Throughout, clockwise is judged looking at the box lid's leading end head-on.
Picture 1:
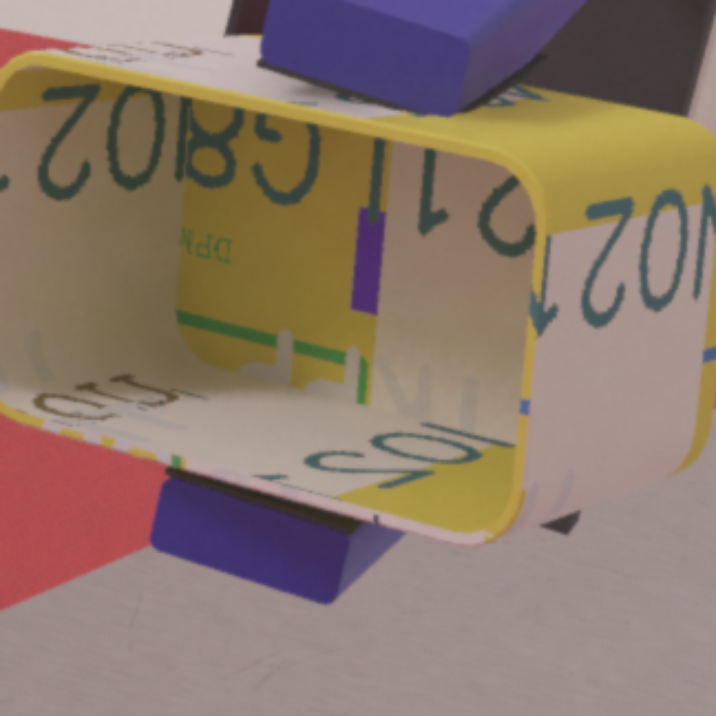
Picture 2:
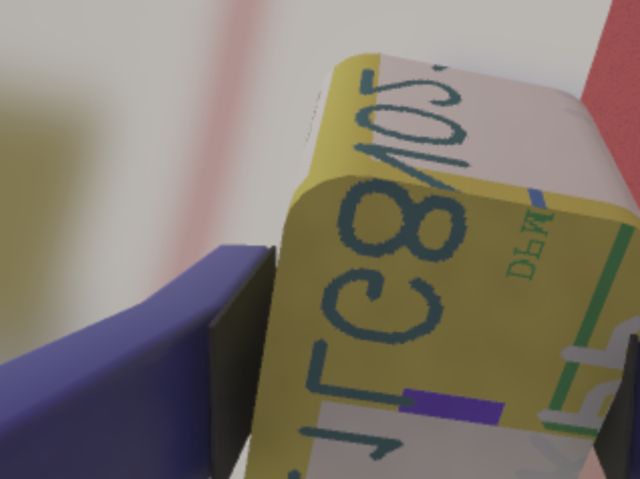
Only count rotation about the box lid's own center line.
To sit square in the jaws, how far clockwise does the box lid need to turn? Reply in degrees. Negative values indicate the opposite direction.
11
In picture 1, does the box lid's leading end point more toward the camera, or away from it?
Toward
